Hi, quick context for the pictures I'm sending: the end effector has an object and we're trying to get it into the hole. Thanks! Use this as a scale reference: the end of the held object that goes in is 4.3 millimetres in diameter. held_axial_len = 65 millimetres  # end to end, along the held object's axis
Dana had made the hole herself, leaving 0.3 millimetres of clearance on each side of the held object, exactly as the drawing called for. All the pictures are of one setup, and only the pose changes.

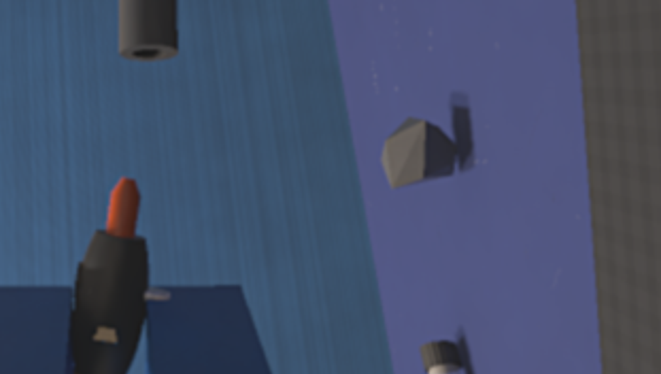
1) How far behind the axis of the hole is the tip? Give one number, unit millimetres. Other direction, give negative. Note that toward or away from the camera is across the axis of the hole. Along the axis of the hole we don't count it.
-0.4

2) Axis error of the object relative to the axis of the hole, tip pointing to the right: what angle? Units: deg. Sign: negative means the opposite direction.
+9
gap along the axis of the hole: 18.9 mm

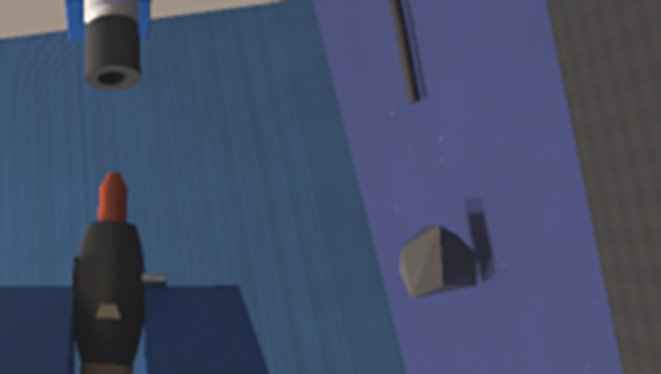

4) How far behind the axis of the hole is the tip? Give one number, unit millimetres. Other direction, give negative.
+3.6

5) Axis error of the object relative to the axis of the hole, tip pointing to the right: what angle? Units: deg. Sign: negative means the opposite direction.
+3
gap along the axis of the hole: 14.6 mm

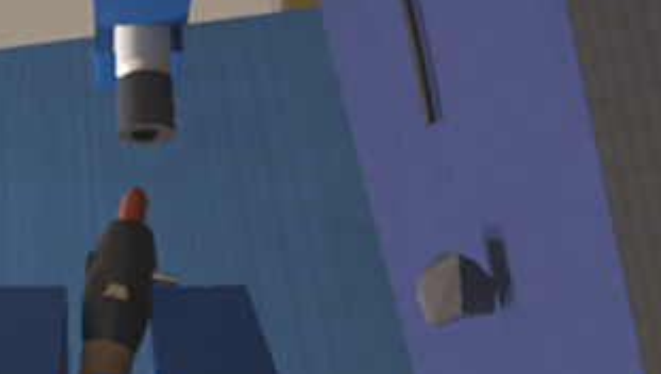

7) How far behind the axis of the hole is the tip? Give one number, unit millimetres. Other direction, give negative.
+10.5

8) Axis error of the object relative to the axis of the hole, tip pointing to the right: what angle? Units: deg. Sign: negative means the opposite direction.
+10
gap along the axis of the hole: 5.2 mm

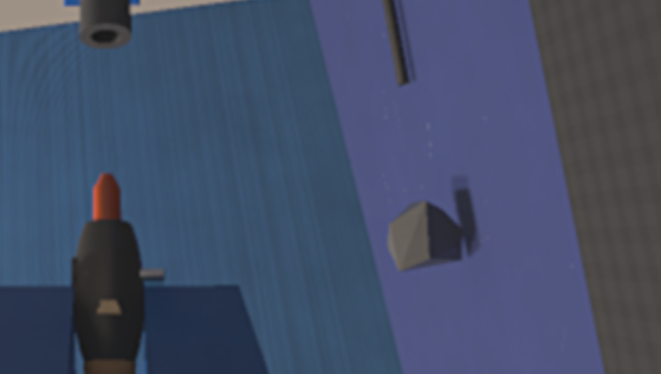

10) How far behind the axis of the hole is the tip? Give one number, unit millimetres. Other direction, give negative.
0.0

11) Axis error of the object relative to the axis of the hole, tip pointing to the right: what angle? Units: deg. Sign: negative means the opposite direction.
0
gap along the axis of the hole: 24.7 mm

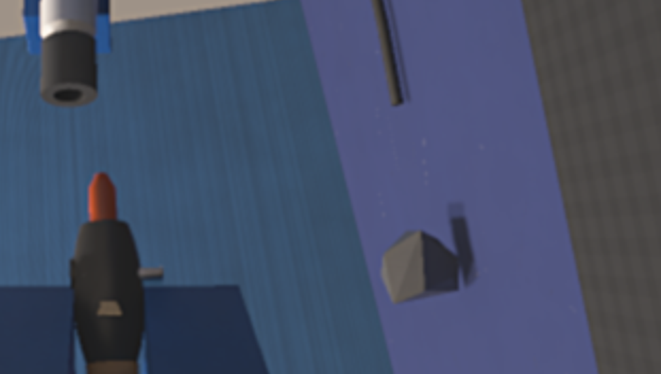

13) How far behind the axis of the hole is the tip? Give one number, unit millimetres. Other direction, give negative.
+6.1

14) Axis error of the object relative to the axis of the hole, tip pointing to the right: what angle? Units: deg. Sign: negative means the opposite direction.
-2
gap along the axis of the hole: 10.8 mm

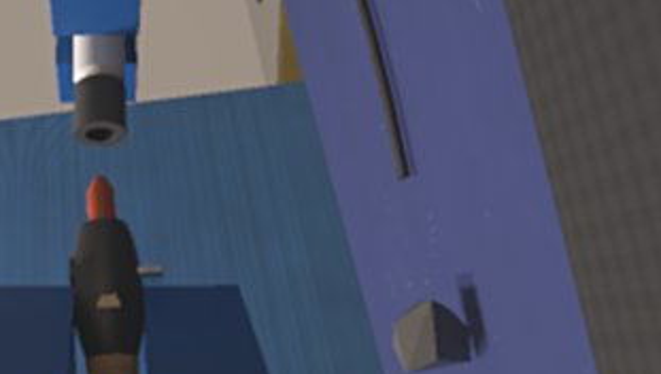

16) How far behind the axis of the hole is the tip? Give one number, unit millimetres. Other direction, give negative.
-1.6

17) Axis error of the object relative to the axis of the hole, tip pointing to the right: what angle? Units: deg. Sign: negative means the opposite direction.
-3
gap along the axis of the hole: 8.6 mm

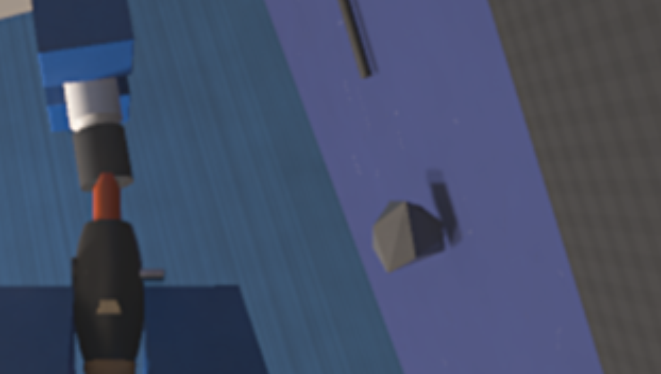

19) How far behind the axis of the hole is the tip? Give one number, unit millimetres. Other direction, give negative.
-6.7

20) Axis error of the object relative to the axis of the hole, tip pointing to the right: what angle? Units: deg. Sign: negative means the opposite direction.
+8
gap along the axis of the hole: 0.3 mm

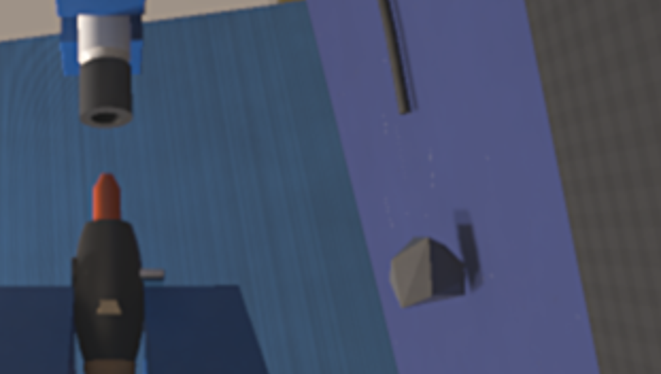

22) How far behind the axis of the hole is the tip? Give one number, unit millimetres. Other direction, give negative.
-3.1

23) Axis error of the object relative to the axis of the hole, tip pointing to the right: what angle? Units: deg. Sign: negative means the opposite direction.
0
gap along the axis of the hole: 11.0 mm
